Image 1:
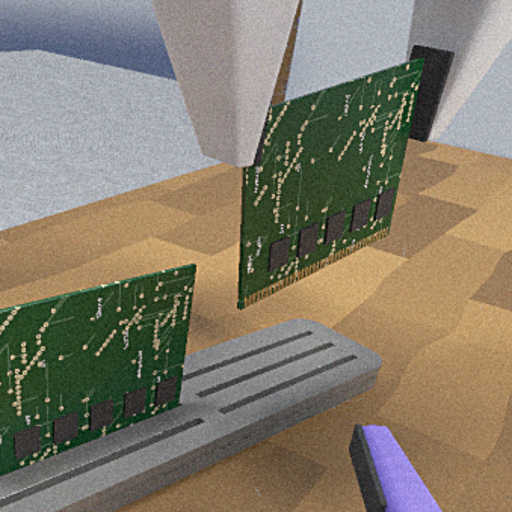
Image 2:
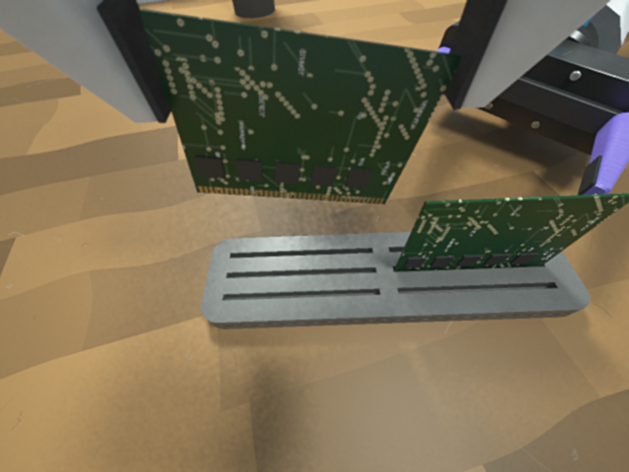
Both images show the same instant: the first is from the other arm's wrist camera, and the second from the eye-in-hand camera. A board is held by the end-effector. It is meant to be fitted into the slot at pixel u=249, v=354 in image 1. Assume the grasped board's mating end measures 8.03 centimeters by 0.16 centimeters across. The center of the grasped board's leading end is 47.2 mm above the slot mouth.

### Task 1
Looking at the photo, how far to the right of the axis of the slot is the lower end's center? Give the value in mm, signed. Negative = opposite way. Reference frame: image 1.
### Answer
+19.1
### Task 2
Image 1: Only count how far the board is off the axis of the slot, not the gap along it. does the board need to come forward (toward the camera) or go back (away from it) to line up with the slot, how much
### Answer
back, 15.0 mm
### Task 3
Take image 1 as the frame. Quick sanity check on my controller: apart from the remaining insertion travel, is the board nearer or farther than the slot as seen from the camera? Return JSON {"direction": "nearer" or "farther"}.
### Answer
{"direction": "nearer"}
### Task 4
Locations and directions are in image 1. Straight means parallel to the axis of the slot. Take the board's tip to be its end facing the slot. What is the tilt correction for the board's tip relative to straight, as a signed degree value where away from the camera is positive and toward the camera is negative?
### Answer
-7°
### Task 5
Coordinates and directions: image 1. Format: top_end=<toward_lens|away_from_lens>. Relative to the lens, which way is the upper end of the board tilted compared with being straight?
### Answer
top_end=toward_lens
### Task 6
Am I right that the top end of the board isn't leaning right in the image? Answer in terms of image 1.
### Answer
Yes
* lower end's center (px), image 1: [318, 269]
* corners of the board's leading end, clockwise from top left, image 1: [241, 306], [382, 235], [385, 236], [244, 308]
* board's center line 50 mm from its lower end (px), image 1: [337, 120]
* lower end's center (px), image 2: [295, 197]
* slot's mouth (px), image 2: [301, 294]
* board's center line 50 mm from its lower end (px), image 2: [308, 77]
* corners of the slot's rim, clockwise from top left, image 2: [223, 294], [379, 288], [380, 294], [222, 300]
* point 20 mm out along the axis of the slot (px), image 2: [298, 277]
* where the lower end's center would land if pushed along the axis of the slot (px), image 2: [302, 254]
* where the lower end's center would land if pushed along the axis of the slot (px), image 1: [291, 380]
